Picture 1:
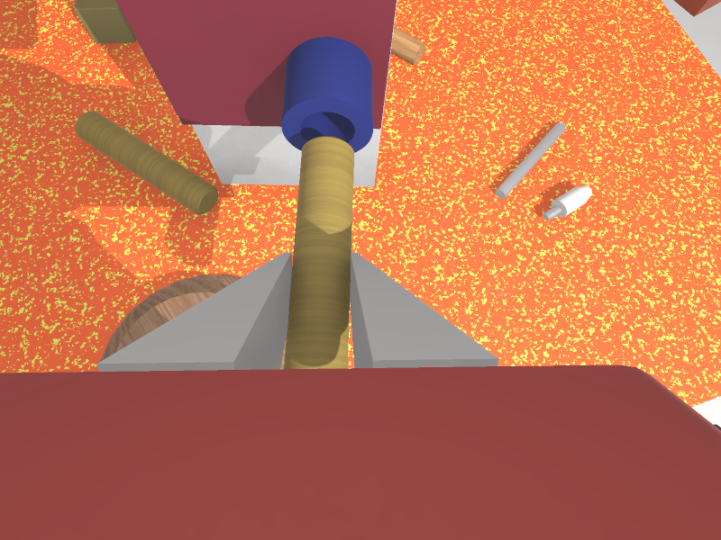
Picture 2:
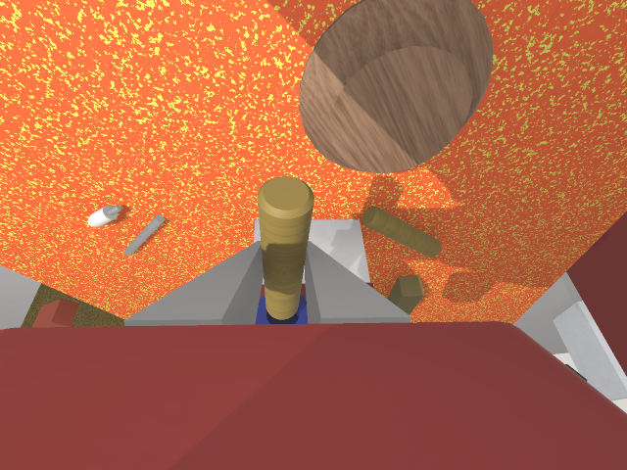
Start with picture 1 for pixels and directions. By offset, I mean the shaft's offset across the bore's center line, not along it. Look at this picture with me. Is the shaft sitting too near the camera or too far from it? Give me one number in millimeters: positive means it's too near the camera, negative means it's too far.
-2.3 mm
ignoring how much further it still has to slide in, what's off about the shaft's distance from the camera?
it's too far
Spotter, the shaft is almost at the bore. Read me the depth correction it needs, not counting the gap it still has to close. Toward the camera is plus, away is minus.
+2.3 mm
